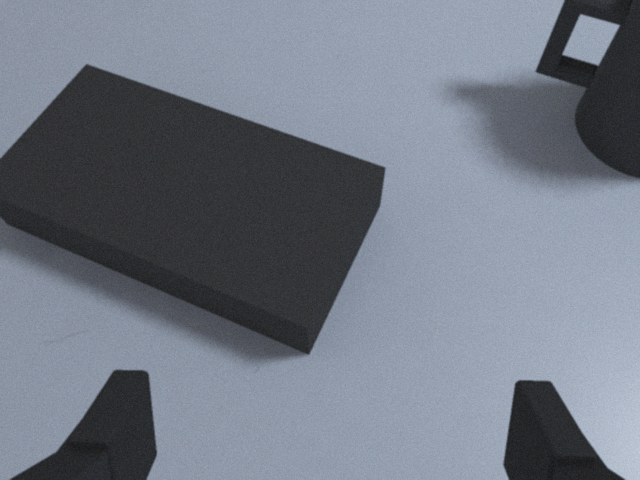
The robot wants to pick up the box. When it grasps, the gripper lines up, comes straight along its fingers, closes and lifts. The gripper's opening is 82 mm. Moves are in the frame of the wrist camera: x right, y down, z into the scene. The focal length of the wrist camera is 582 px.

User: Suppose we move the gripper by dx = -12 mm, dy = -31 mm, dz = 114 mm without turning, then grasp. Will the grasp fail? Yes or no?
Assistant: Yes
